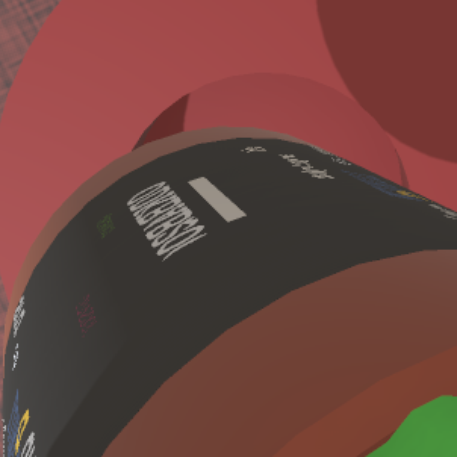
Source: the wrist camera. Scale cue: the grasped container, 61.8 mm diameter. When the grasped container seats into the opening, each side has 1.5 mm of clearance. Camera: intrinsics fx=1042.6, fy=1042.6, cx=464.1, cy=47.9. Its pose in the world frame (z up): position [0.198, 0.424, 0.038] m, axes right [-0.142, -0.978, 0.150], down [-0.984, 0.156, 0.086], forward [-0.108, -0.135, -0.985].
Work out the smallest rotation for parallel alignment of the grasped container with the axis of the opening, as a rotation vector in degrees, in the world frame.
[-15, 0, 0]

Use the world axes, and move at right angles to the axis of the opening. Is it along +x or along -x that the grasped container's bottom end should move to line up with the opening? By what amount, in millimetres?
2 mm -x

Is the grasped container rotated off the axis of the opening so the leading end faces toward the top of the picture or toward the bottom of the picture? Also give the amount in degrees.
2° down

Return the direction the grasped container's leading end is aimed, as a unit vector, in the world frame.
[0.00, 0.27, -0.96]

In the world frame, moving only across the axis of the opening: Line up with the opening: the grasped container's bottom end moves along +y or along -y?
-y

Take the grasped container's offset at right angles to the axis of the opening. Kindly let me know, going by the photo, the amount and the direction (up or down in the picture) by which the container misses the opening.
Up, 1 mm

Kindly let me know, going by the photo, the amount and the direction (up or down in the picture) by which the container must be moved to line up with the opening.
Down, 1 mm

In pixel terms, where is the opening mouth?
(265, 218)

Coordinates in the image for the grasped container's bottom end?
(220, 323)

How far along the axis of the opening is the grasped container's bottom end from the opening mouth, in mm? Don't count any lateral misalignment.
Hard to tell from nearly end-on: about 49 to 74 mm. A side view would help.

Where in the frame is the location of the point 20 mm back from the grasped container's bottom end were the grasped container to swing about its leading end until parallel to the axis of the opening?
(208, 373)

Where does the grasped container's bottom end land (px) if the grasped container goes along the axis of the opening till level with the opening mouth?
(245, 215)

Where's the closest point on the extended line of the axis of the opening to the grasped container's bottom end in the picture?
(248, 327)

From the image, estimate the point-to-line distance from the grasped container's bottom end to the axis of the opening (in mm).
4
